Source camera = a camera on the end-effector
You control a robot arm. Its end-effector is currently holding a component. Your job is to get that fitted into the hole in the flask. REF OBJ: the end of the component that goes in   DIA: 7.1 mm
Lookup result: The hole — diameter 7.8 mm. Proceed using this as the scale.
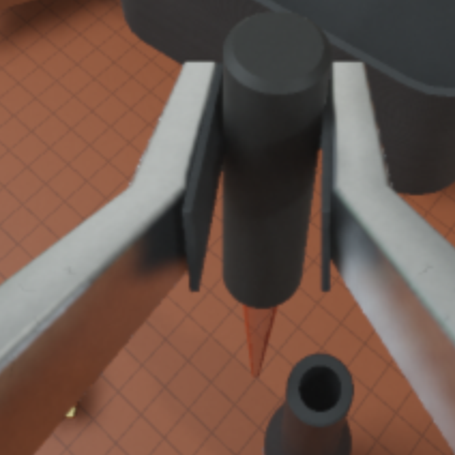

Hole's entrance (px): (320, 388)
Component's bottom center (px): (255, 373)
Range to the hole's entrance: 17.6 cm
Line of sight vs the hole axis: 14 deg
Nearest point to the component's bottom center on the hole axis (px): (321, 384)
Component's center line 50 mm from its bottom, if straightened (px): (255, 275)
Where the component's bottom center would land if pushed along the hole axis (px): (255, 377)

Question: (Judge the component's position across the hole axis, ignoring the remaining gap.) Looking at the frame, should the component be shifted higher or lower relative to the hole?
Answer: Lower

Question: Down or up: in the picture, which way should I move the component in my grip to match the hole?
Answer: down

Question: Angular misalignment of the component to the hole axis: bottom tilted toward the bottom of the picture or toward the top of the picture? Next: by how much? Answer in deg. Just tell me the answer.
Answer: Down, 8 deg

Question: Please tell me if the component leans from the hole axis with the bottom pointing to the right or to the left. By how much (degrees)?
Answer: Left, 1 deg
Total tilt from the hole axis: 8 deg
